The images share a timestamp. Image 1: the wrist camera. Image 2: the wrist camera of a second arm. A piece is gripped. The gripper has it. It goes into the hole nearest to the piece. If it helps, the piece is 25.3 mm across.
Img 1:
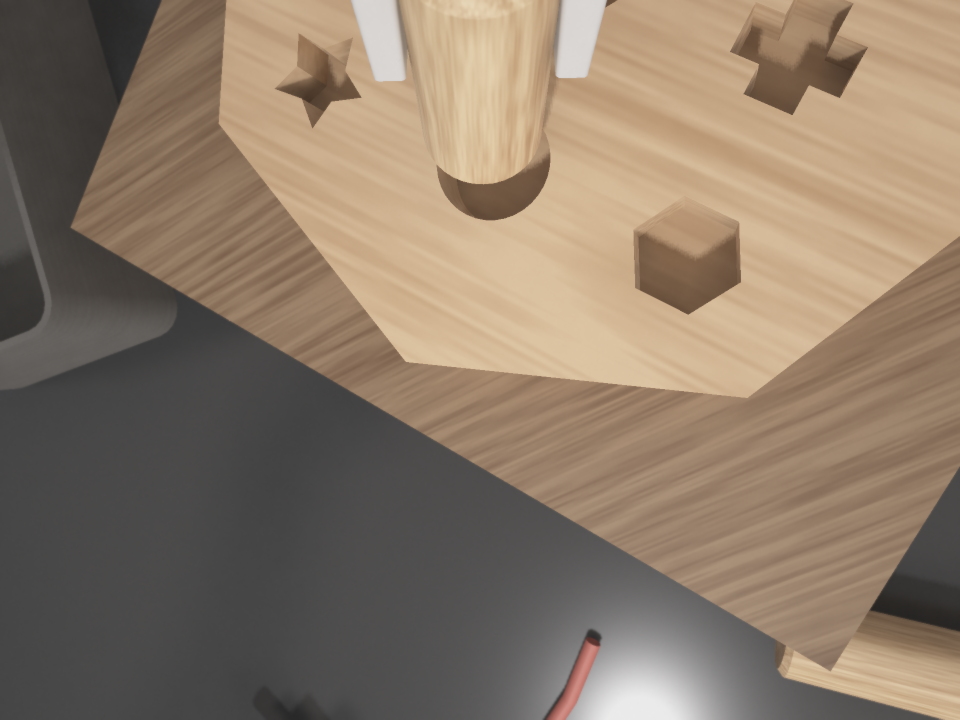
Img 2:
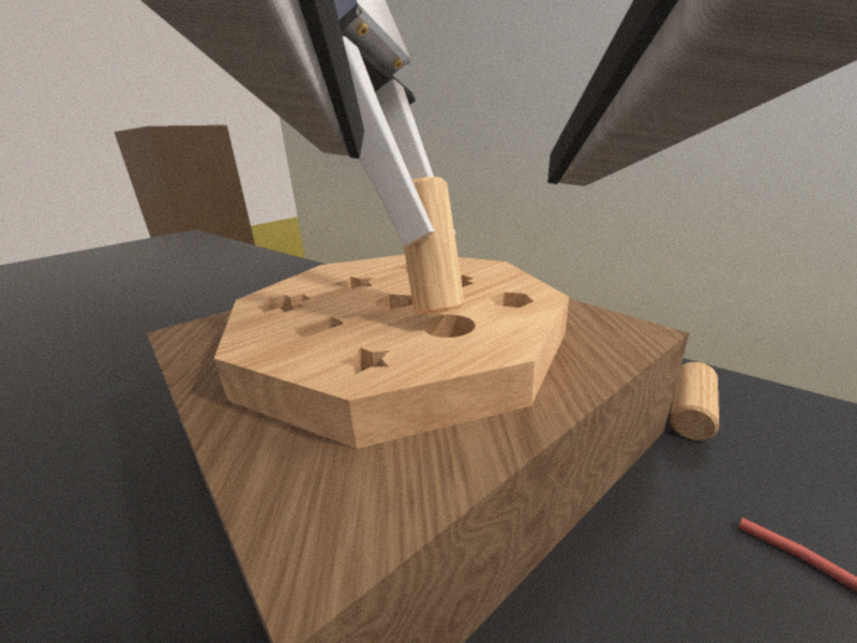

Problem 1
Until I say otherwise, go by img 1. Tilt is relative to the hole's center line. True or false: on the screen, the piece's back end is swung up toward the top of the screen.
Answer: True

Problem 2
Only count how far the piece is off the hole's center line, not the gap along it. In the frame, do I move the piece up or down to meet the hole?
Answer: down

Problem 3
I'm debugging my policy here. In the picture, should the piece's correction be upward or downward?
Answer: Downward

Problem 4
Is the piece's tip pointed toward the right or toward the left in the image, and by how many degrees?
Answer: Toward the left, 14°

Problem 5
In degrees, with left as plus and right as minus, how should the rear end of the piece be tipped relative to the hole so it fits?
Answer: +14°
